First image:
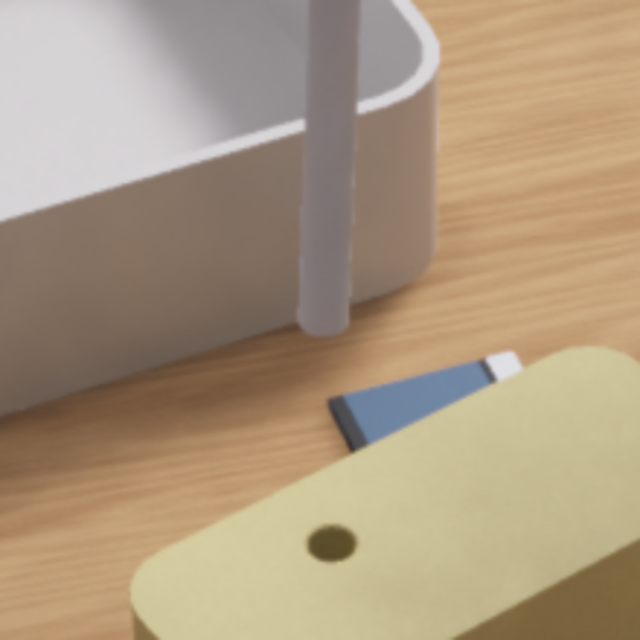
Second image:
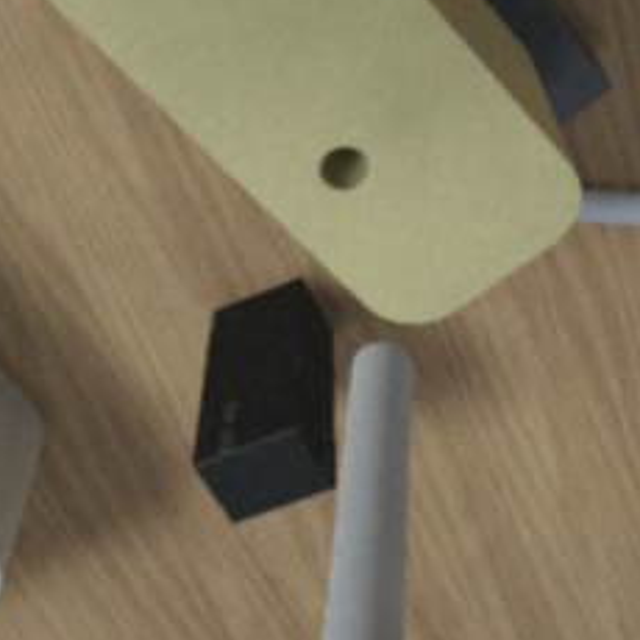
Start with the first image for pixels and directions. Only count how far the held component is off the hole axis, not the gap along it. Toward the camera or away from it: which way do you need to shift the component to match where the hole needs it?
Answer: Away

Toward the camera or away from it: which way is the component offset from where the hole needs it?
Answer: Toward

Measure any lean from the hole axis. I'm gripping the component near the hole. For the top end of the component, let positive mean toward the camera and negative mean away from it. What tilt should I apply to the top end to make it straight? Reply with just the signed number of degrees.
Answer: 5

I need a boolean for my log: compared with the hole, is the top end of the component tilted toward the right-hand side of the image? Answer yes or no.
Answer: yes

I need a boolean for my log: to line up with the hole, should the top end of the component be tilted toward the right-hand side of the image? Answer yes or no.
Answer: no

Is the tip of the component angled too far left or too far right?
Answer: Too far left
